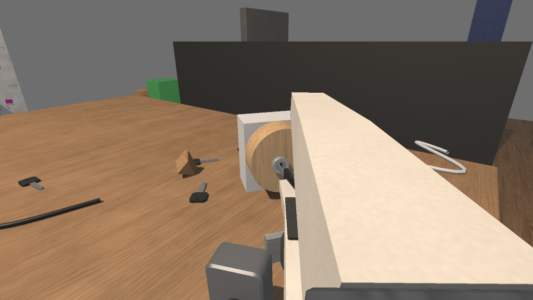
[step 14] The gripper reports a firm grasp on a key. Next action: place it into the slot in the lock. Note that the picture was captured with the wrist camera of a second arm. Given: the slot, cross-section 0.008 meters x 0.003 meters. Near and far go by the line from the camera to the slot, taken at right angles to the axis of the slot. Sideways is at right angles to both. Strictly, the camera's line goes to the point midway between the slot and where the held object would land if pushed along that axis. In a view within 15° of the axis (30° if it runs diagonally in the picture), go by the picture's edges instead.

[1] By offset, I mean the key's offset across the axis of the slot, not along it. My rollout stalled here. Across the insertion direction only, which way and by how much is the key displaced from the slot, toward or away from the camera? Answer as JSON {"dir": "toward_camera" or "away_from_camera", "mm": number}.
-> {"dir": "toward_camera", "mm": 5.3}
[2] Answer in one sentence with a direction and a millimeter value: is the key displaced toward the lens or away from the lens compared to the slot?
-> It is displaced 5.3 mm toward the lens.
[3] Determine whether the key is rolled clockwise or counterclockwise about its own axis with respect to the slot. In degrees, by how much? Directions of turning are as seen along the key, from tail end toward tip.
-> Unclear from this view: somewhere between 5 deg clockwise and 40 deg counterclockwise. I'd look again from closer, or from another side.
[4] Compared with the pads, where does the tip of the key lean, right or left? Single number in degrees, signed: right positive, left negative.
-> +1
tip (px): (276, 164)
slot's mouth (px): (281, 166)
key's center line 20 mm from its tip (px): (282, 171)
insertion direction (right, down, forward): [-0.28, -0.36, 0.89]
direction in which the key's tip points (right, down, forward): [-0.27, -0.36, 0.89]
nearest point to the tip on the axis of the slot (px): (281, 166)
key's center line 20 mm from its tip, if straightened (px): (282, 171)
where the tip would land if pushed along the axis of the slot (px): (276, 164)
